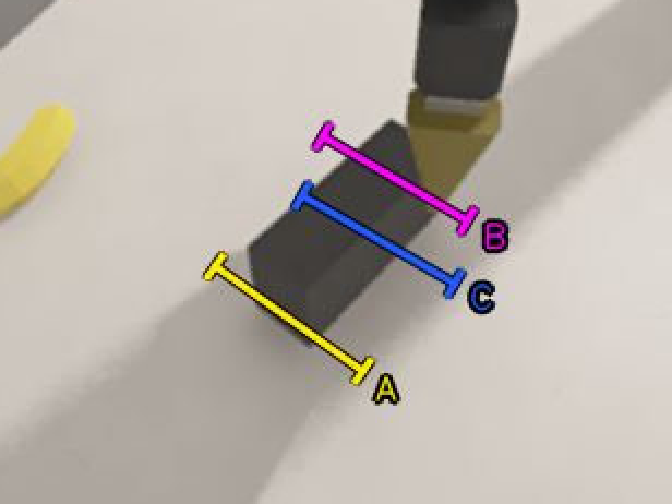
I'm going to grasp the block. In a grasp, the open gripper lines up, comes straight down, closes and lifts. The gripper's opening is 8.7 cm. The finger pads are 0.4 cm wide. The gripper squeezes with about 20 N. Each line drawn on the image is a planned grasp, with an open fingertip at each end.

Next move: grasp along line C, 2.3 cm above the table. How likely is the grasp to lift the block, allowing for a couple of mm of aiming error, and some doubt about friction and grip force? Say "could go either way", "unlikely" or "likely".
likely
